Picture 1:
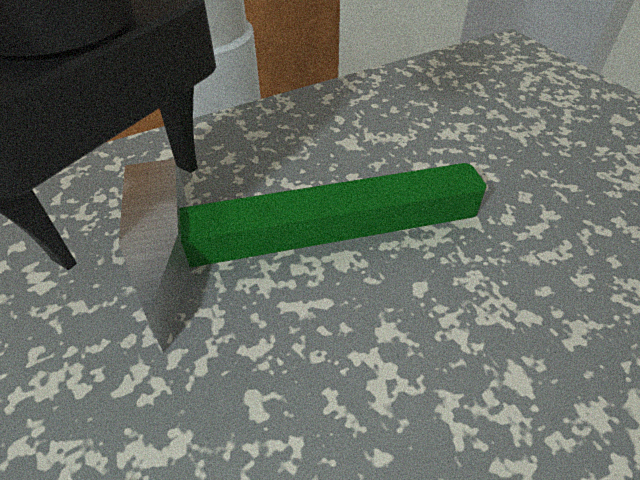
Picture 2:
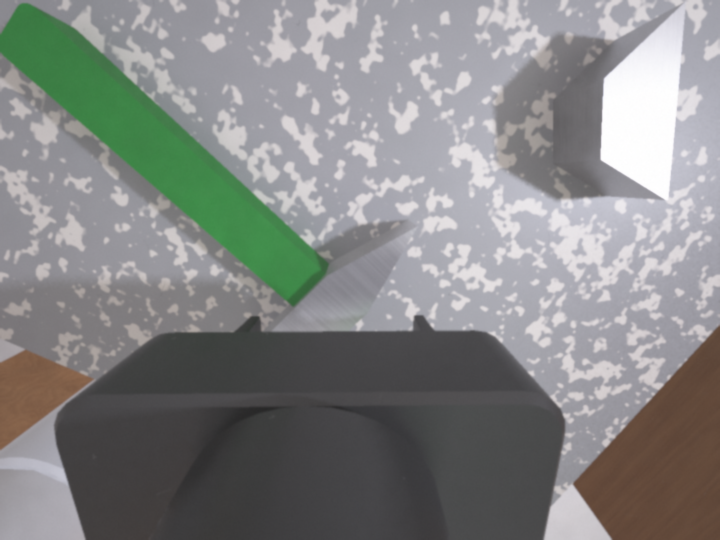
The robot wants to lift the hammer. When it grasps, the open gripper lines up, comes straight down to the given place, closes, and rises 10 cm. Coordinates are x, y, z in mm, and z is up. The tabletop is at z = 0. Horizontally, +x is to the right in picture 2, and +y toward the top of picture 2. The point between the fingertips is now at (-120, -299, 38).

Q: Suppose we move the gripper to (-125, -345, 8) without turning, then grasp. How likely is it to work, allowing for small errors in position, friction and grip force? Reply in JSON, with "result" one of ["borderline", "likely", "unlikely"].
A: {"result": "unlikely"}

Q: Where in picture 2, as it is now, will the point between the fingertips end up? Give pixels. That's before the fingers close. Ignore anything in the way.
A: (333, 373)

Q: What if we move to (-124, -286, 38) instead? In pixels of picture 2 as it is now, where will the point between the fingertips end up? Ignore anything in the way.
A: (328, 302)

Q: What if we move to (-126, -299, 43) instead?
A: (324, 331)

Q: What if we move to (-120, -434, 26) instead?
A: (342, 513)

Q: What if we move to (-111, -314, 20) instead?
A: (357, 337)

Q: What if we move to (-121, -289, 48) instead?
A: (333, 317)
